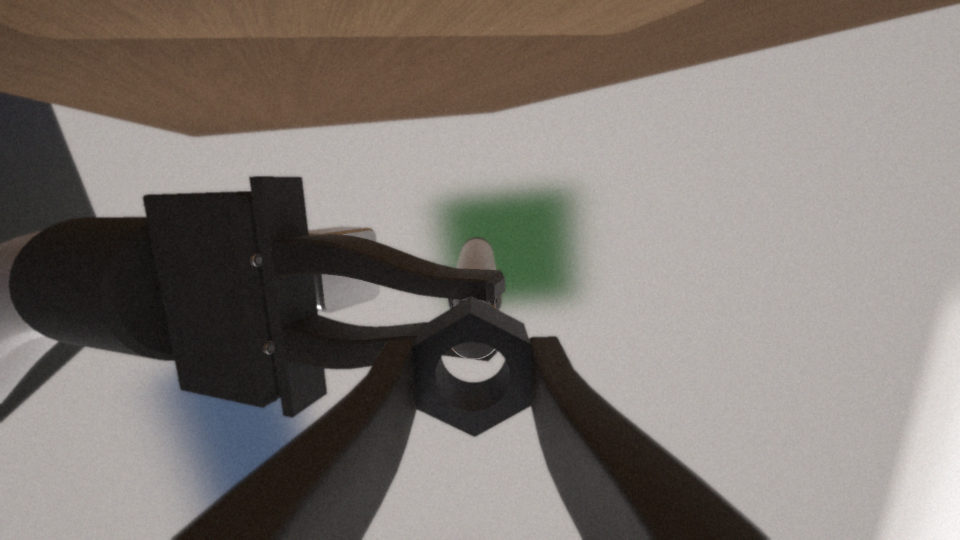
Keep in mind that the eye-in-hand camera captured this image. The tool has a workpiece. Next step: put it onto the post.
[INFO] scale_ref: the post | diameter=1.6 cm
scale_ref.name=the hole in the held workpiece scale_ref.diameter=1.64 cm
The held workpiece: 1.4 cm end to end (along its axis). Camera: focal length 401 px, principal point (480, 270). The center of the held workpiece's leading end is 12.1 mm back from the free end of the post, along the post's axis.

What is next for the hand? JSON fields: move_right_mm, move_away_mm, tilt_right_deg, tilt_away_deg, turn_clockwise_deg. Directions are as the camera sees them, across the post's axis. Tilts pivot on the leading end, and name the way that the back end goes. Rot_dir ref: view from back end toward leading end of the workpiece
{"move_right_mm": -0.1, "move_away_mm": -0.1, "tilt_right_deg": 0, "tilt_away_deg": 0, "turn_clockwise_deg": 0}
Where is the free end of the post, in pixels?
(473, 334)
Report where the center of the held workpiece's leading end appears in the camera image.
(473, 352)
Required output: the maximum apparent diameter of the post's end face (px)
51 px
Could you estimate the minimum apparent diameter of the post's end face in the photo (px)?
48 px
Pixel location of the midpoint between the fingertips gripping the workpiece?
(473, 367)
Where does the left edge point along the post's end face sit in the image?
(448, 333)
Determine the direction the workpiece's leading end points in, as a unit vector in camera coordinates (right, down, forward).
[0.00, -0.20, 0.98]
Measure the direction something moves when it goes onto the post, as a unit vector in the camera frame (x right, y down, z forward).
[0.00, -0.20, 0.98]
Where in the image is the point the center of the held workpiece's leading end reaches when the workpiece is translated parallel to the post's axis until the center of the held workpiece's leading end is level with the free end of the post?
(474, 335)
